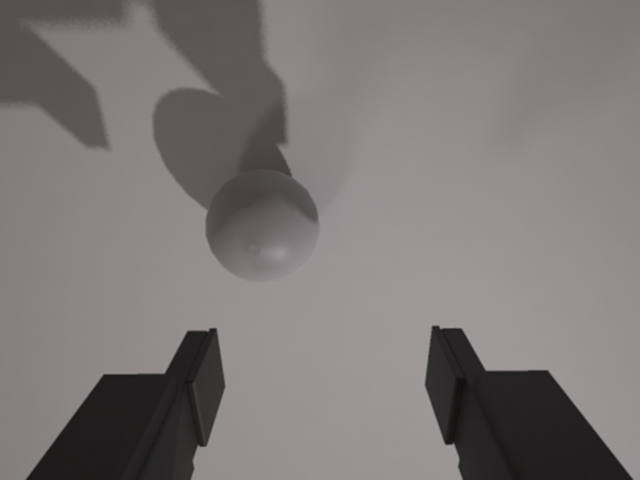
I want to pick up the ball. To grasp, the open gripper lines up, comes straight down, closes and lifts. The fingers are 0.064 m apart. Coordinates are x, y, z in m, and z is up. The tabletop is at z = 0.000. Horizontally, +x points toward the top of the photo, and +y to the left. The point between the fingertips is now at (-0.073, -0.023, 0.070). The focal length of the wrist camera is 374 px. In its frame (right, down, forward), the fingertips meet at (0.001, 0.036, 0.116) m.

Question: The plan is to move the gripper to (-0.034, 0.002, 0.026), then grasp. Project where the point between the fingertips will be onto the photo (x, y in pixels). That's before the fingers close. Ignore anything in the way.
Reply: (259, 194)

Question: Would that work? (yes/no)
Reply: yes

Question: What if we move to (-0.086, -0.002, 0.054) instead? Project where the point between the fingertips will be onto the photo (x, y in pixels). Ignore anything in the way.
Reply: (266, 354)

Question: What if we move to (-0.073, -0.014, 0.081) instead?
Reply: (294, 384)

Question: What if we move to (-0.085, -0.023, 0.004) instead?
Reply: (323, 284)

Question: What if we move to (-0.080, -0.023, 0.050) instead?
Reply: (323, 335)

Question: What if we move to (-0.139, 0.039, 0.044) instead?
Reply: (184, 434)

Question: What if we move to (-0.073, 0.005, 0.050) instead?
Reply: (246, 318)
